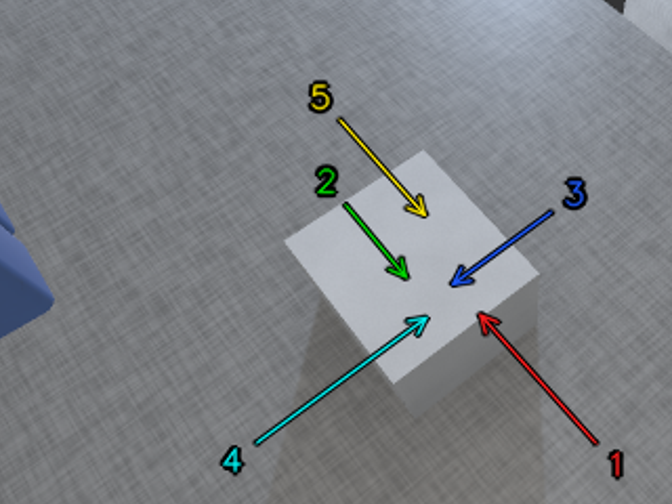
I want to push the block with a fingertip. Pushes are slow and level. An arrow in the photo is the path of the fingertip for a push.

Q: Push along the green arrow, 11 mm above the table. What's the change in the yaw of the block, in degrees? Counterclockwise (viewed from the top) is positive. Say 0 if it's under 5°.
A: 0
